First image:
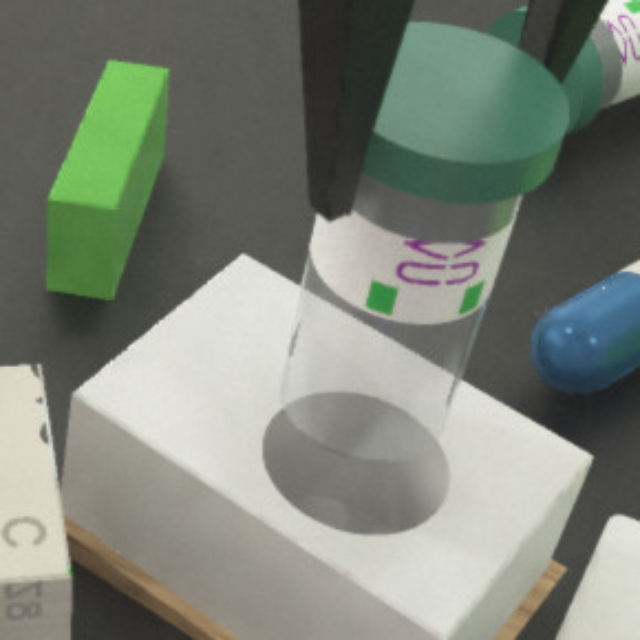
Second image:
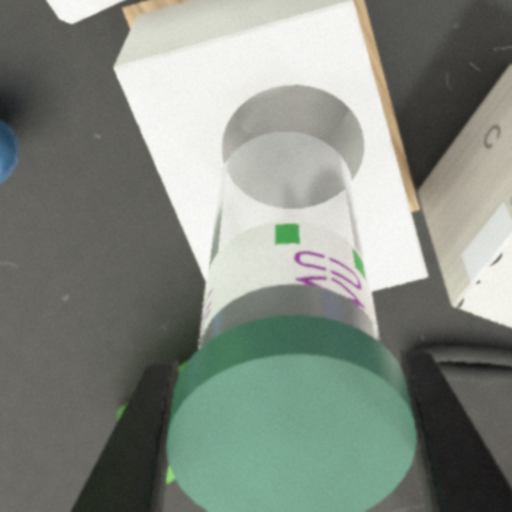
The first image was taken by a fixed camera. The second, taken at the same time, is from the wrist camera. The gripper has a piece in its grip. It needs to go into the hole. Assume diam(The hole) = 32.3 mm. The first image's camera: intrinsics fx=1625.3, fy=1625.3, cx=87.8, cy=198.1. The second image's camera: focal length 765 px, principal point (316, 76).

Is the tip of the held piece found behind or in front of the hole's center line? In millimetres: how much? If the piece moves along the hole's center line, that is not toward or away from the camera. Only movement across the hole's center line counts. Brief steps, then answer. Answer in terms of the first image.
The first image: leading end at (361, 401), hole at (355, 460)
The second image: leading end at (285, 187), hole at (293, 149)
Let g be the gap along the axis, d the offset away from the first image's camera, and s the offset to the right in the first image
s ≈ -1.7 mm
In the first image it looks 9.7 mm out along the axis: 0.69 g + 0.72 d = 9.7
In the second image it looks -2.2 mm across the axis (right is positive): -0.82 d - 0.57 s = -2.2
Solving: g = 10.0 mm, d = 3.9 mm
So: 3.9 mm behind

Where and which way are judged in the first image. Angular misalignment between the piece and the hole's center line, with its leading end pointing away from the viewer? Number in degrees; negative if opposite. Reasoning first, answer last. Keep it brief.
If it were straight, the piece would be seen about 46° from end-on
It's seen about 46° from end-on
Its rear end leans 46 - 46 = 0°
So: 0

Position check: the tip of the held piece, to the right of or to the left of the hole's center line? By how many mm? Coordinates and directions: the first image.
1.7 mm left
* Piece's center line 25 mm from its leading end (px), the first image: (392, 292)
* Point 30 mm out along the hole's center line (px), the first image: (391, 334)
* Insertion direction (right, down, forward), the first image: [-0.09, 0.77, 0.63]
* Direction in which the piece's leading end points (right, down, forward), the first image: [-0.09, 0.77, 0.63]
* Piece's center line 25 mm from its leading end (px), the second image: (287, 262)
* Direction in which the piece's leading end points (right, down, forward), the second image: [-0.05, -0.42, 0.91]
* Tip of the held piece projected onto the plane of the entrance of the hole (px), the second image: (284, 163)
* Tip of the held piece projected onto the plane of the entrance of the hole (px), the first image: (350, 441)
